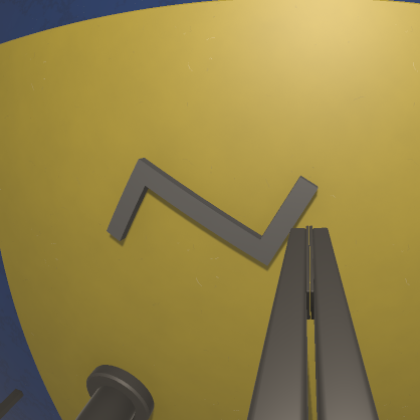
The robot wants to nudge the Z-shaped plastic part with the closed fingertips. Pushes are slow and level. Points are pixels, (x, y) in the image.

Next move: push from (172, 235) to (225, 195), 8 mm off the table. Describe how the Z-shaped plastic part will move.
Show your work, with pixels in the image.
In the image, it goes mostly right.
The center of mass is at (202, 211).
The push's line passes through the center of mass.
Pushing right, through the center of mass, slides it with almost no turn.
Answer: It slides along with almost no turn.
